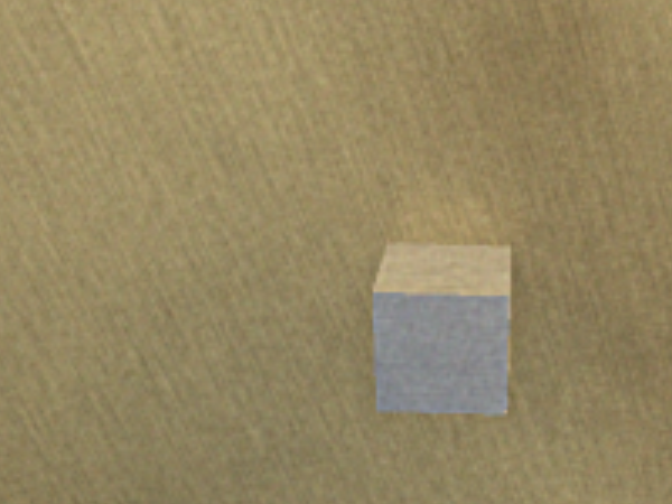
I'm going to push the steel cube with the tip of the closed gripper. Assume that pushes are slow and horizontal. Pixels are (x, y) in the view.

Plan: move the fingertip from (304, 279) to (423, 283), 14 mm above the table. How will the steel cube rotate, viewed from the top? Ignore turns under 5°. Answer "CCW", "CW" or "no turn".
CW

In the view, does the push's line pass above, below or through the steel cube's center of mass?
Above it

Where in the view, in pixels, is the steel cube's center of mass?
(445, 326)

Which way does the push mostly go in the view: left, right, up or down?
right
